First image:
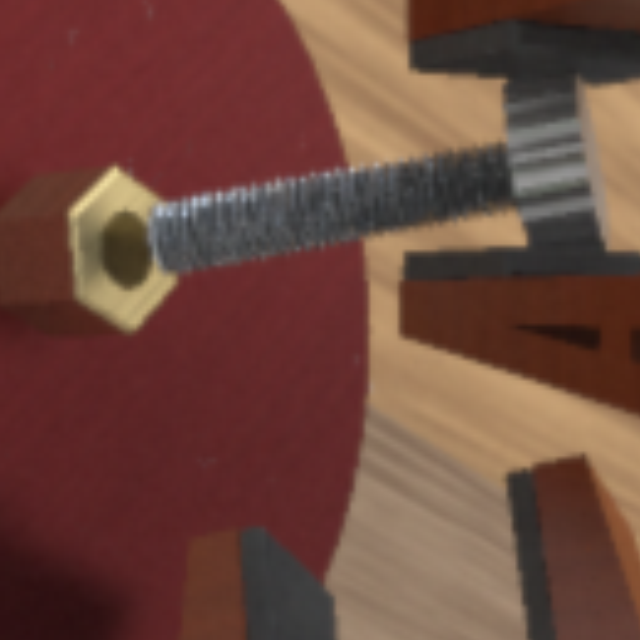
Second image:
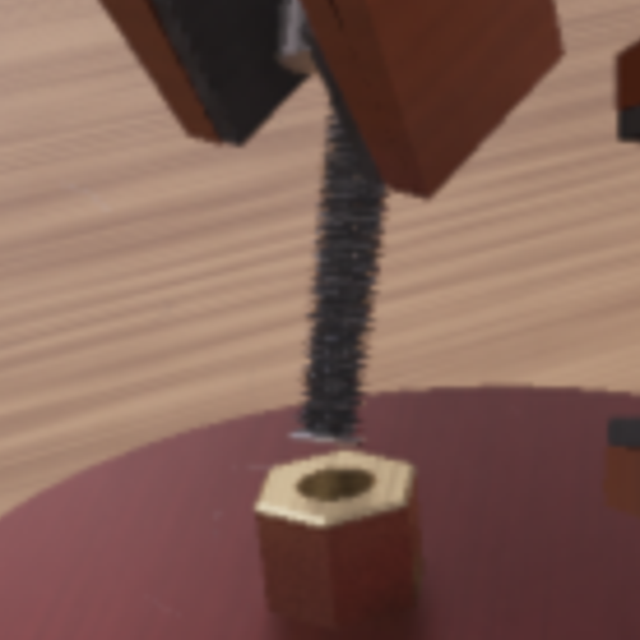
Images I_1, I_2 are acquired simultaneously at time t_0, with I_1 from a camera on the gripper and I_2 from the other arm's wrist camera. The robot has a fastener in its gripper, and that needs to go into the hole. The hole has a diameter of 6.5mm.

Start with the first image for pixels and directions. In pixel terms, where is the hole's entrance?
[127, 250]
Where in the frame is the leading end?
[159, 240]
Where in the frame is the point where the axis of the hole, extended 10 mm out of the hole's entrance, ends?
[221, 242]
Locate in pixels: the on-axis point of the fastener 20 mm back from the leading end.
[402, 195]
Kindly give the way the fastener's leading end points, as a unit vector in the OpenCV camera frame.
[-0.95, 0.16, 0.26]
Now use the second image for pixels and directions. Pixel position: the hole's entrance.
[335, 483]
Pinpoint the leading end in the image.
[326, 442]
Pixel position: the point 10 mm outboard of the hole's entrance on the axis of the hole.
[324, 366]
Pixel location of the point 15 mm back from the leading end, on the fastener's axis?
[347, 252]
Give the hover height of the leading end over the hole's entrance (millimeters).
3.5
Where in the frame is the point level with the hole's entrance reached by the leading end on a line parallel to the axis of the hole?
[330, 482]
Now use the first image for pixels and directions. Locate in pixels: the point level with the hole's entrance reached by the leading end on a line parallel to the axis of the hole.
[127, 243]
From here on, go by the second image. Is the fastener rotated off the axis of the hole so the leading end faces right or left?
left
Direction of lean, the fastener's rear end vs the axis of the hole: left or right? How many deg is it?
12° right
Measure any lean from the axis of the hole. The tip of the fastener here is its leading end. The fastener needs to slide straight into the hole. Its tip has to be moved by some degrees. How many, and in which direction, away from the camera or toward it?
23 degrees, away from the camera.
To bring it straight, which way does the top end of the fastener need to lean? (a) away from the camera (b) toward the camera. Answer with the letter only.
b
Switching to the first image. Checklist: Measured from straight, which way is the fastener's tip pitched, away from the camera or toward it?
The tip is pitched 25° toward the camera.
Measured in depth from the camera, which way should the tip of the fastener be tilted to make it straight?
Away from the camera
